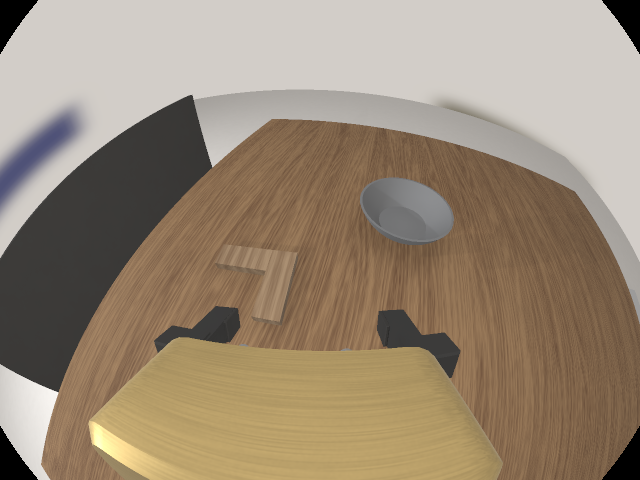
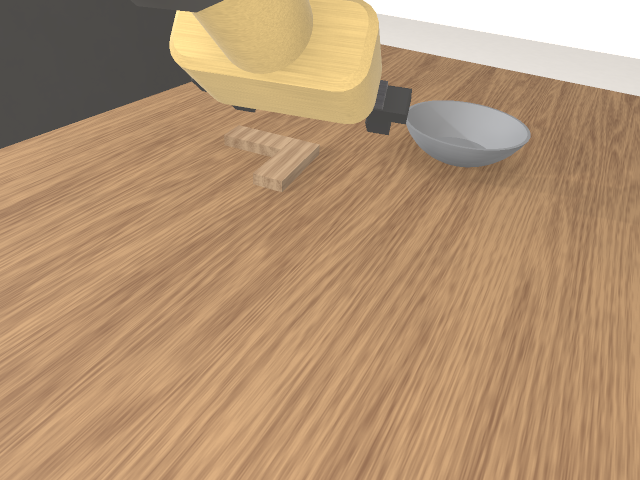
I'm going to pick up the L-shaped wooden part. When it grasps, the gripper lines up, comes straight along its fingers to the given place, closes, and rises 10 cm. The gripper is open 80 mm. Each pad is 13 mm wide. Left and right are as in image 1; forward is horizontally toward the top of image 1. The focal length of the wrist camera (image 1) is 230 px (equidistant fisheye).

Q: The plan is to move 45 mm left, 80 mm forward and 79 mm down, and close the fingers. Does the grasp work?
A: Yes.

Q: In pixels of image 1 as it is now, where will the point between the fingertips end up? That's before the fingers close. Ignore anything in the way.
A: [271, 276]

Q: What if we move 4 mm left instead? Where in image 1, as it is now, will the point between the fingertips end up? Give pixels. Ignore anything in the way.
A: [300, 321]

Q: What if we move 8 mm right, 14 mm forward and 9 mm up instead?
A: [321, 292]

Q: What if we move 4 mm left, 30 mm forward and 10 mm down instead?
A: [303, 285]

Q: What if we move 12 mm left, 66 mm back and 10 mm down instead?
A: [282, 436]

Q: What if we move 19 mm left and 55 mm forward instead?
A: [282, 247]

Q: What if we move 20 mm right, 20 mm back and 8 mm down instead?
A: [343, 358]

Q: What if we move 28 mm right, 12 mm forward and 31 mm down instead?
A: [350, 321]

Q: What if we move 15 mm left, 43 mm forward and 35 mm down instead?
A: [292, 286]
